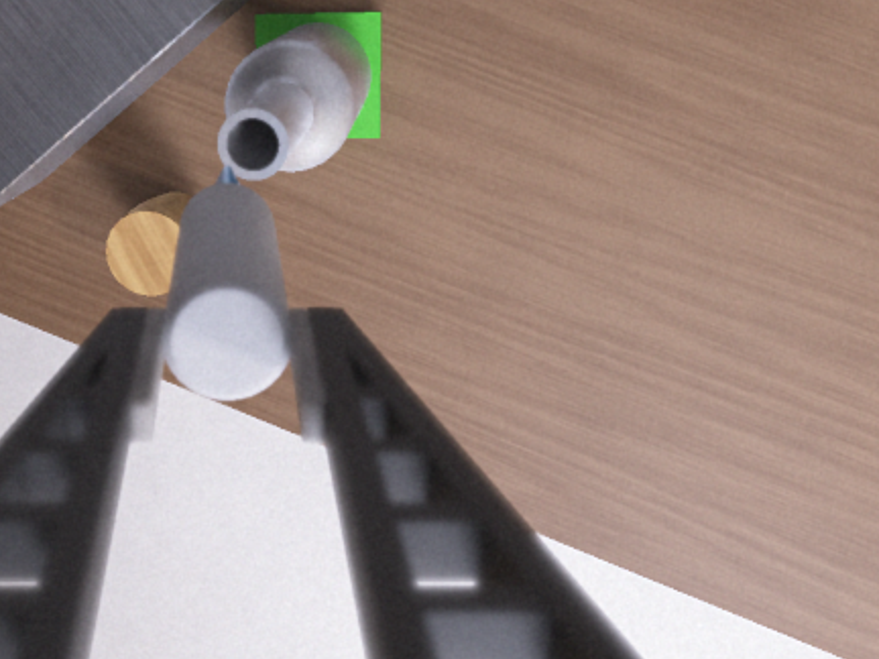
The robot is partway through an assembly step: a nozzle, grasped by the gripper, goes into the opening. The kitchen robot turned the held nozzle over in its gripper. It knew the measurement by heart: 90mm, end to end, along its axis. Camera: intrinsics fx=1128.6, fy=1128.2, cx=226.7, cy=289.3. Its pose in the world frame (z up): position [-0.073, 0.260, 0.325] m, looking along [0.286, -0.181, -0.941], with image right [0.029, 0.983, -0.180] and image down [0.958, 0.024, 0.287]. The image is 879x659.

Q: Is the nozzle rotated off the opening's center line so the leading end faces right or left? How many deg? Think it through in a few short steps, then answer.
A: Leading end at (227, 170)
50 mm back along its center line: (227, 243)
If it were straight, that would be at (161, 239)
The difference has a component of 64.6 px right
At about 7.16 px/mm, that's 64.6 / 7.16 = 9.0 mm
Its tail end leans asin(9.0 / 50) = 10° that way, so its leading end points left
Answer: left, 10 degrees
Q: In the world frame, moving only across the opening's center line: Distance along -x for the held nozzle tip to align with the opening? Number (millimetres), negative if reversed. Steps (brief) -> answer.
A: Move right ≈ 3.1 mm, along [0.03, 1.00, 0.00]
Move down in the image ≈ -3.2 mm, along [1.00, -0.03, 0.00]
x: 3.1 × 0.03 + -3.2 × 1.0 = -3.1 mm
Answer: 3.1
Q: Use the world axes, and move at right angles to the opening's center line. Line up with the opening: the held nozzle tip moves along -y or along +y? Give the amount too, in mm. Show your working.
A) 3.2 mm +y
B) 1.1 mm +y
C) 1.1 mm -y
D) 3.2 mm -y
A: Move right ≈ 3.1 mm, along [0.03, 1.00, 0.00]
Move down in the image ≈ -3.2 mm, along [1.00, -0.03, 0.00]
y: 3.1 × 1.0 + -3.2 × -0.03 = 3.2 mm
Answer: A
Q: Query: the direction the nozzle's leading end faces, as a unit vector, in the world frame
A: [-0.01, -0.18, -0.98]
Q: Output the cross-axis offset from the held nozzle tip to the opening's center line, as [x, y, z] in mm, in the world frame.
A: [-3.1, 3.2, 0.0]
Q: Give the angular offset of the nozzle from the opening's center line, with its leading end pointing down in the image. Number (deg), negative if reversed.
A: 0
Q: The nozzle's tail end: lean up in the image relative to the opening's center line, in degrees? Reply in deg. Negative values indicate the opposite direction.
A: 0
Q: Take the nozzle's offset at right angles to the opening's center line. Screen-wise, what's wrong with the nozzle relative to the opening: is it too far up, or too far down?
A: It's too far down on the screen.
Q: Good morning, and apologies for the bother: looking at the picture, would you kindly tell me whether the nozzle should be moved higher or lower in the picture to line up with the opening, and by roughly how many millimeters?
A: Higher, by 3.2 mm
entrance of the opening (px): (252, 144)
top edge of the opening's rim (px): (253, 118)
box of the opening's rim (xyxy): [226, 118, 279, 170]
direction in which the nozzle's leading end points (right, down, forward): [0.00, -0.30, 0.95]
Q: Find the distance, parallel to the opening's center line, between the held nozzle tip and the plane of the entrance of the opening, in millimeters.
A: Unclear when looking along the axis: about 4 to 26 mm. A look from the side would help.
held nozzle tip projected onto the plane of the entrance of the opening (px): (236, 161)
